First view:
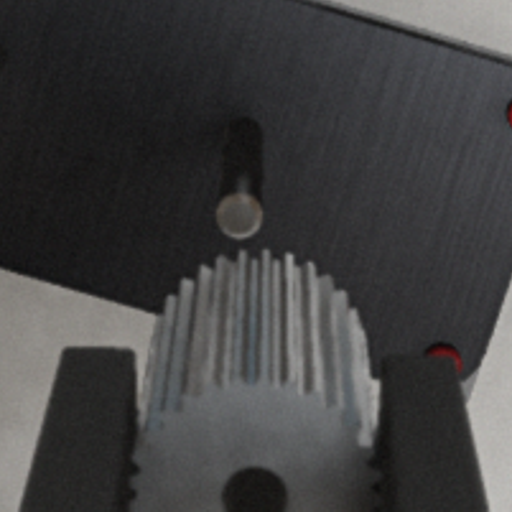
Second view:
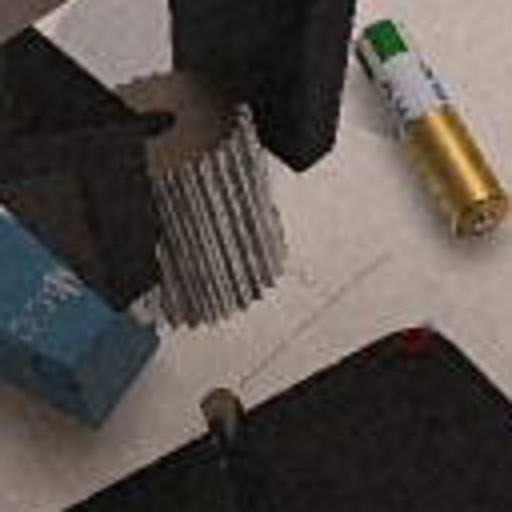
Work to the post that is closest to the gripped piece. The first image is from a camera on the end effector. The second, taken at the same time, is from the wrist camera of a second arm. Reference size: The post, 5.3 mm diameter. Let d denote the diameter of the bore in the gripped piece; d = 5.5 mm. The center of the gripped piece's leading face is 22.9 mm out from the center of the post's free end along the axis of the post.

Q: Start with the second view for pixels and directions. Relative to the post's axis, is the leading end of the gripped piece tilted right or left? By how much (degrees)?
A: 0°
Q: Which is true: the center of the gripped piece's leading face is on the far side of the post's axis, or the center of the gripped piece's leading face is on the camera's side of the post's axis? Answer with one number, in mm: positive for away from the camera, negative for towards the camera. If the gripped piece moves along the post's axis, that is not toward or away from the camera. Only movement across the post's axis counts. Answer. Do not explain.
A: -1
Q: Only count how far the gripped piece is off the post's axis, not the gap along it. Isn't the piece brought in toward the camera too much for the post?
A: Yes
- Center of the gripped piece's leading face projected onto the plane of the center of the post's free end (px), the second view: [246, 395]
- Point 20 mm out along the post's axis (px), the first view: [233, 309]
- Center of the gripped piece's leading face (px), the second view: [202, 267]
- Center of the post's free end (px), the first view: [239, 218]
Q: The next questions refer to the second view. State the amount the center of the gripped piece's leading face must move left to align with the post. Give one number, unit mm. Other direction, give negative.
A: 4
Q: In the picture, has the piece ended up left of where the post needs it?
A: No
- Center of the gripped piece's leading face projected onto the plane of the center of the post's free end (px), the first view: [261, 242]
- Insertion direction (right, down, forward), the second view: [0.20, 0.75, 0.63]
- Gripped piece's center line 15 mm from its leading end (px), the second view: [168, 169]
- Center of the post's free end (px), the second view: [218, 398]
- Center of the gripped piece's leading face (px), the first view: [258, 353]
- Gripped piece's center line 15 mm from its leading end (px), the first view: [256, 449]
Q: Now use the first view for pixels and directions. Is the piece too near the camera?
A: No
